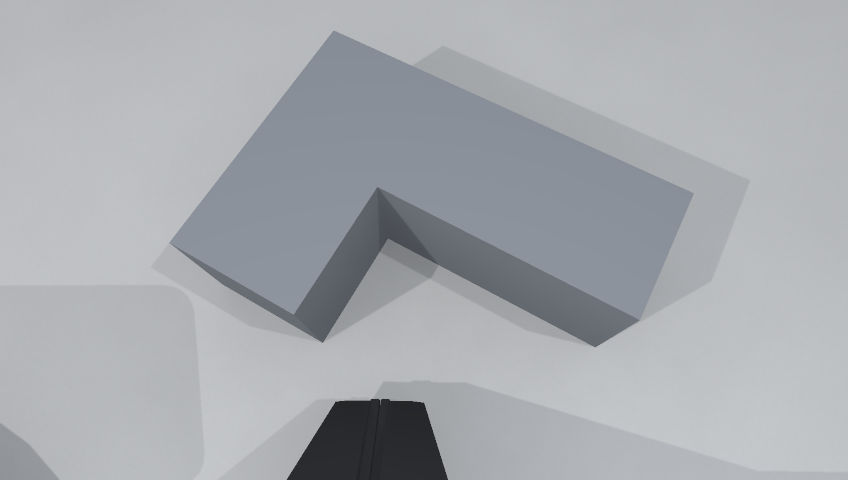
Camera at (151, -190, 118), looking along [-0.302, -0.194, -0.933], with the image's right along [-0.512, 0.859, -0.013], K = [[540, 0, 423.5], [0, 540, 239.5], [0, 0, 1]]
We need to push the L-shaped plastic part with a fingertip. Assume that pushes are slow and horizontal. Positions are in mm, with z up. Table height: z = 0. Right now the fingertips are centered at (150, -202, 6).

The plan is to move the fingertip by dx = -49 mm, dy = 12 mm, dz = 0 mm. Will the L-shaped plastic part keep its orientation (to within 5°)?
No
